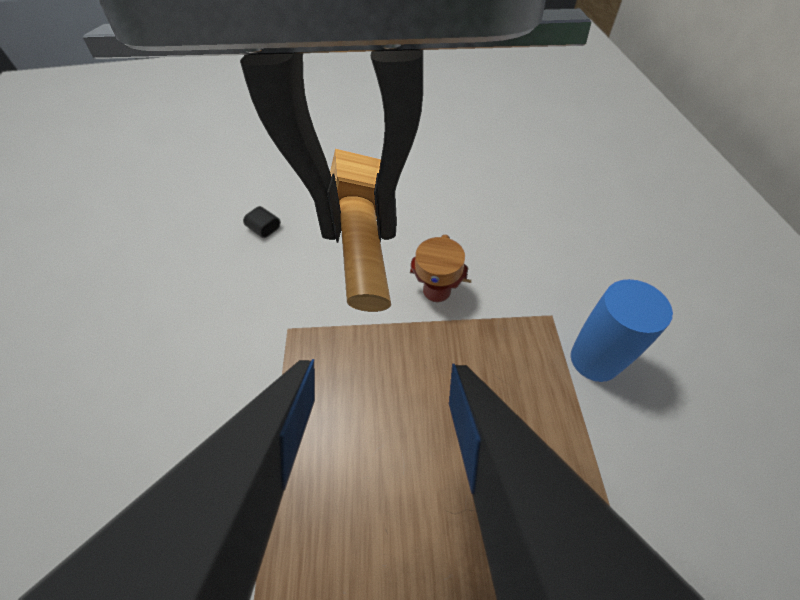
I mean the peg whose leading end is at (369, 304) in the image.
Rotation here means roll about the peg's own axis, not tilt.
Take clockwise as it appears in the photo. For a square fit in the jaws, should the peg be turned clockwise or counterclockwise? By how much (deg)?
Counterclockwise, 21°
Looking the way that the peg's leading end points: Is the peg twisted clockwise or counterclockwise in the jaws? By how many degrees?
Counterclockwise, 21°
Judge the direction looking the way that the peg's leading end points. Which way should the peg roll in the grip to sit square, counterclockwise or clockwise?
Clockwise
